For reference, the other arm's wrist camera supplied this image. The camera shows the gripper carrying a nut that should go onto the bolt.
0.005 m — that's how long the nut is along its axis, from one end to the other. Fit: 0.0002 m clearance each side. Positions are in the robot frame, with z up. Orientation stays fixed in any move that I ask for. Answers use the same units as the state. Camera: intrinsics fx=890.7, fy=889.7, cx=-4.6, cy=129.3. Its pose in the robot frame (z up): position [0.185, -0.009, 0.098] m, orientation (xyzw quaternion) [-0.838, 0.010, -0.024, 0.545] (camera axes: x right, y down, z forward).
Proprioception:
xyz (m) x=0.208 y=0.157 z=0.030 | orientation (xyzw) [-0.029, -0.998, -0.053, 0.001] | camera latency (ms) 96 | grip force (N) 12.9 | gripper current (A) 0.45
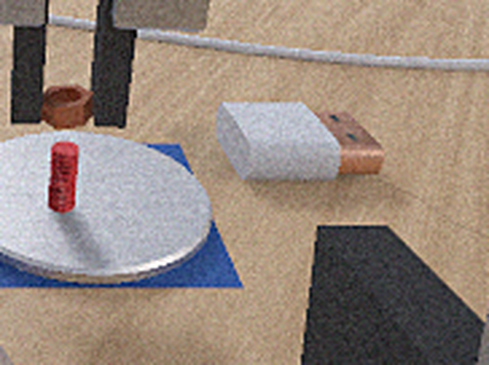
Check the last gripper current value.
0.45 A

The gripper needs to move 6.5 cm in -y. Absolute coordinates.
x=0.208 y=0.092 z=0.030

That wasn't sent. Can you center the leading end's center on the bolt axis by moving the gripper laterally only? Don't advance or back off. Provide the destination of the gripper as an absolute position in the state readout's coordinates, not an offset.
x=0.208 y=0.157 z=0.030
